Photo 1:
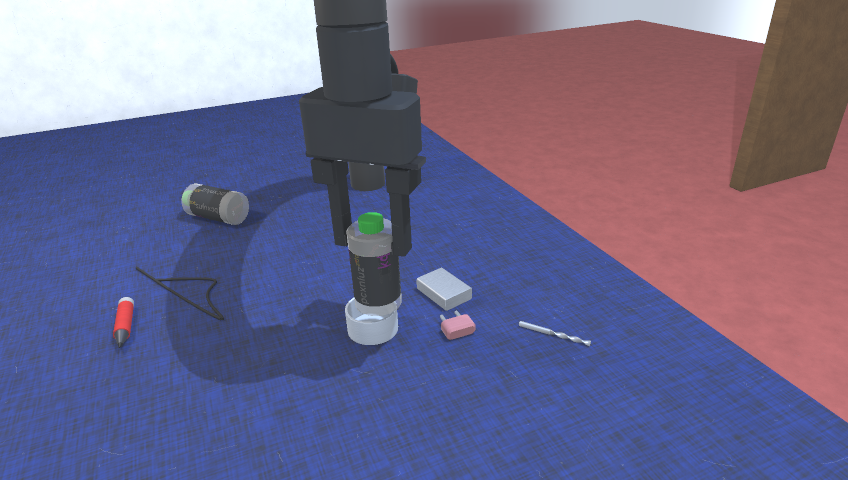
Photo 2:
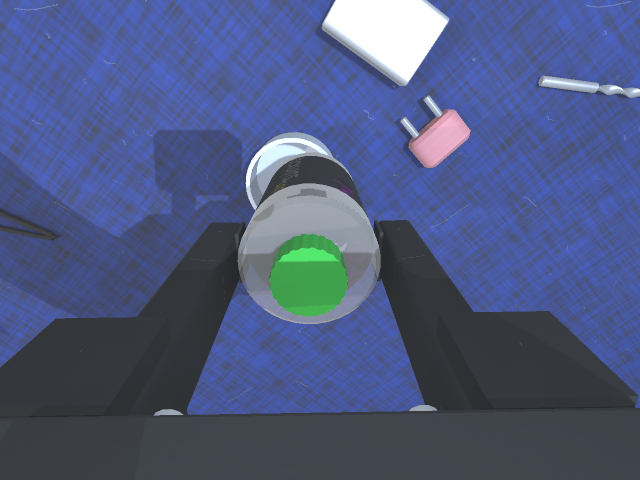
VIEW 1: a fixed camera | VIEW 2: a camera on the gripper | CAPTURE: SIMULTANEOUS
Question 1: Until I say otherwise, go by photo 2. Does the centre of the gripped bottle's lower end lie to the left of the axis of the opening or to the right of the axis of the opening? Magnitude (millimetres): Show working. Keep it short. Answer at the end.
Leading end at (311,195), opening at (292,186)
Gap along the axis ≈ 10.7 mm
Pushed straight in, it lands at (312,190)
Its miss has a component of 19.2 px to the right
Scale that way ≈ 1.58 px/mm
Offset = 19.2 / 1.58 = 12.2 mm
Answer: 12.2 mm right

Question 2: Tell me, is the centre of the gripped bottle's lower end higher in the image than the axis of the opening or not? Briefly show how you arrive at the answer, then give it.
Leading end at (311,195), opening at (292,186)
Gap along the axis ≈ 10.7 mm
Pushed straight in, it lands at (312,190)
Its miss has a component of 4.7 px toward the bottom of the picture
Scale that way ≈ 1.54 px/mm
Offset = 4.7 / 1.54 = 3.1 mm
Answer: no

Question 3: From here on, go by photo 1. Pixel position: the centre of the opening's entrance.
(370,307)

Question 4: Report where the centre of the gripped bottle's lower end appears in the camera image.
(378,303)

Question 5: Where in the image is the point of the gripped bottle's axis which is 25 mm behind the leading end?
(376,284)

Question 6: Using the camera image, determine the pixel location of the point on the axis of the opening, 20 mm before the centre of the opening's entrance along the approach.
(369,292)

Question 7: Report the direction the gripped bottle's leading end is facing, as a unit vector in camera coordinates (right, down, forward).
[0.04, 0.87, 0.50]

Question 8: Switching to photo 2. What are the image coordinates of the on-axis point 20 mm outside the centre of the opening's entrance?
(290,194)

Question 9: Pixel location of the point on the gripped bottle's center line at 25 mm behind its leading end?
(311,207)

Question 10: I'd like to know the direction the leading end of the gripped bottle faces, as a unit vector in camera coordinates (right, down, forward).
[-0.01, -0.38, 0.92]

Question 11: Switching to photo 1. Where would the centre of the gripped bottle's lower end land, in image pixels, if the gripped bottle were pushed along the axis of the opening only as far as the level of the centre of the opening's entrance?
(379,310)
